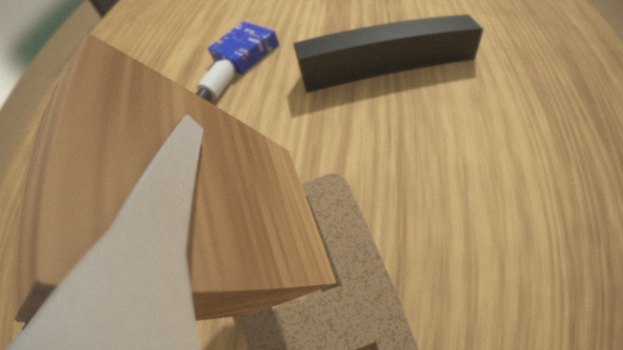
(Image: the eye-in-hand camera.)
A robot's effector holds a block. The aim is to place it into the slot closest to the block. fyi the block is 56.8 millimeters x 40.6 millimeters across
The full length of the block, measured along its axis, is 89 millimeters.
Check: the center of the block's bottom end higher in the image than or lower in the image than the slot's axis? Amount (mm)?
Lower, 6.7 mm

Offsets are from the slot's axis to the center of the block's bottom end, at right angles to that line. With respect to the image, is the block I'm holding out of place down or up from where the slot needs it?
down

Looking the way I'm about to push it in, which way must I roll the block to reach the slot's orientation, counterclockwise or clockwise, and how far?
Counterclockwise, 2°.

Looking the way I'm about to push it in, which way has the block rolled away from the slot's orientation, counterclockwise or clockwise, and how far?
Clockwise, 2°.

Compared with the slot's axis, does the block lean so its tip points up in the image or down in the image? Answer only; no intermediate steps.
Up

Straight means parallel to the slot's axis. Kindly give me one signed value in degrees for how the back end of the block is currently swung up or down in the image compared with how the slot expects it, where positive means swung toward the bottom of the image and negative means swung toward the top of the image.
+9°

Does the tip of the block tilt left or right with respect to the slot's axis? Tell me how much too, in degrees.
Right, 21°

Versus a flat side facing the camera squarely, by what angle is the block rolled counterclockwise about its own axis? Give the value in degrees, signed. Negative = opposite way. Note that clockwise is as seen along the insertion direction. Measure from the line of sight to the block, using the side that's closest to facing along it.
+33

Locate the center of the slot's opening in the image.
(288, 253)

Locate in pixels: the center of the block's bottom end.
(270, 233)

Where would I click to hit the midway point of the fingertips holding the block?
(145, 168)

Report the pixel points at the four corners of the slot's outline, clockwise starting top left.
(245, 222), (306, 200), (338, 285), (270, 309)

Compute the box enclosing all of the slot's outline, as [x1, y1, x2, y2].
[245, 200, 338, 309]

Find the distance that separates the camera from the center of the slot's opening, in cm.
17.9 cm

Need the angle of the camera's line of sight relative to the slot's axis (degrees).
18°

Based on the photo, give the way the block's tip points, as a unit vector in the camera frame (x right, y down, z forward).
[0.53, 0.24, 0.81]

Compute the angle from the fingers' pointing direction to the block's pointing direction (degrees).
64°

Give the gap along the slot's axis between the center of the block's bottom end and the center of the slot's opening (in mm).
60.4 mm

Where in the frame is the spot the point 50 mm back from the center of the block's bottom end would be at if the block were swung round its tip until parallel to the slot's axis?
(219, 174)

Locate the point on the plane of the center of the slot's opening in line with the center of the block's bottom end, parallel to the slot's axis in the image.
(297, 263)

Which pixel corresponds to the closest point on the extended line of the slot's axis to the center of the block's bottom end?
(258, 218)
